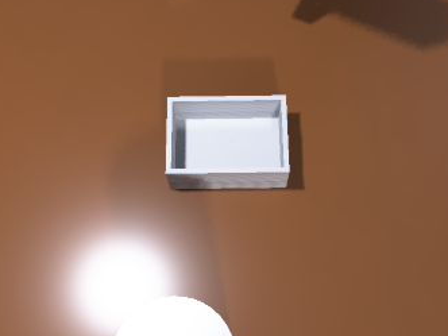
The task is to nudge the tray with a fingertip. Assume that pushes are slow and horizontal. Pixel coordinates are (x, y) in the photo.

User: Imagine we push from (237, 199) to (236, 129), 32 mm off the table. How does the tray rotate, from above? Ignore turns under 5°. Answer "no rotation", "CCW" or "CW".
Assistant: CCW
